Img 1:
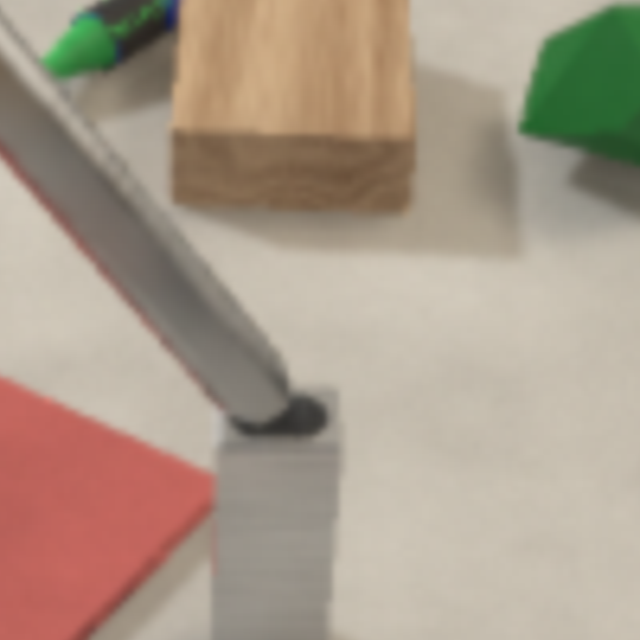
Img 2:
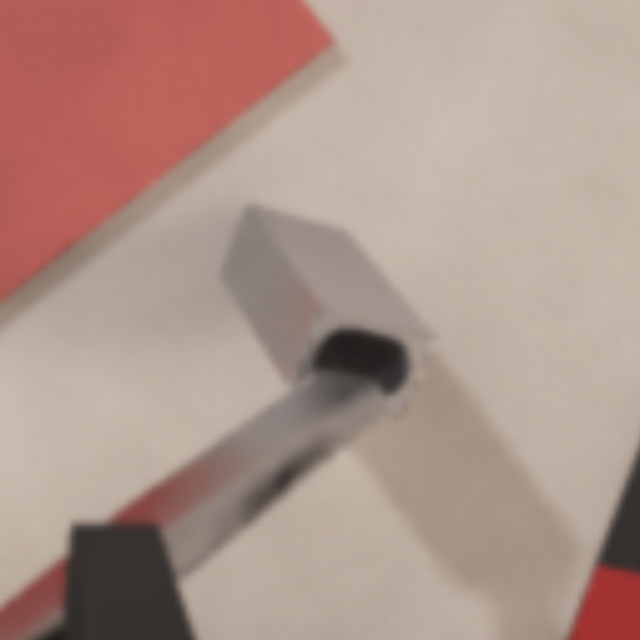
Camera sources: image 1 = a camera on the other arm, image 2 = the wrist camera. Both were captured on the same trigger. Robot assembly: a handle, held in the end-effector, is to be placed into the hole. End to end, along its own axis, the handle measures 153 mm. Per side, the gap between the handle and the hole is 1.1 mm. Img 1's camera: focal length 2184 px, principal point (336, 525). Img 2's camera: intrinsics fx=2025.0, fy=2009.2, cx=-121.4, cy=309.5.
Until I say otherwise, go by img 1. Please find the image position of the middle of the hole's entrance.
(278, 416)
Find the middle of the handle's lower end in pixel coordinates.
(271, 407)
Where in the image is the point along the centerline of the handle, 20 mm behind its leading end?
(171, 289)
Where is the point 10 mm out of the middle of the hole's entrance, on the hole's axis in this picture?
(281, 346)
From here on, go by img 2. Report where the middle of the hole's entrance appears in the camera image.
(362, 363)
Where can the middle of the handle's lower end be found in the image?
(354, 390)
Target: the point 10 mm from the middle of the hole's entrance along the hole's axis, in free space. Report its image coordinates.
(387, 397)
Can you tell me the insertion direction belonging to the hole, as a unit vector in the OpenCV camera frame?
[-0.04, -0.34, 0.94]
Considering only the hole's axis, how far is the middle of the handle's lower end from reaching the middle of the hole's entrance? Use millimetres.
3 mm
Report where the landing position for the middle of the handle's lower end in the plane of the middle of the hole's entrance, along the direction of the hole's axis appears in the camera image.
(346, 379)
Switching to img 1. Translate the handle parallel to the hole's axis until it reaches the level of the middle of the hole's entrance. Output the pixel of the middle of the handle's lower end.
(270, 429)
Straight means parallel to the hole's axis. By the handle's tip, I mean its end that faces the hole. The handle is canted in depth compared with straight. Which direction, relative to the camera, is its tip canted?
Away from the camera
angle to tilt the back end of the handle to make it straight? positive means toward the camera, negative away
-5.5°
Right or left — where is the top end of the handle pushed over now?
It is pushed over to the left.
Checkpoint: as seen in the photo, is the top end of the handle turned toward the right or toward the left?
left
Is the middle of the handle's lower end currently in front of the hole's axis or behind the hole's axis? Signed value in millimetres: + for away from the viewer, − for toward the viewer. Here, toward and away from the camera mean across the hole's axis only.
-2
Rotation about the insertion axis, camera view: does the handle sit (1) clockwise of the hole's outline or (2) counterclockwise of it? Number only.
2
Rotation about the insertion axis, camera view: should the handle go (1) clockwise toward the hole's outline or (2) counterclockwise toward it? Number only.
1
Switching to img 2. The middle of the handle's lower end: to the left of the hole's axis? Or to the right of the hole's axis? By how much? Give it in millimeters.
Left, 2 mm
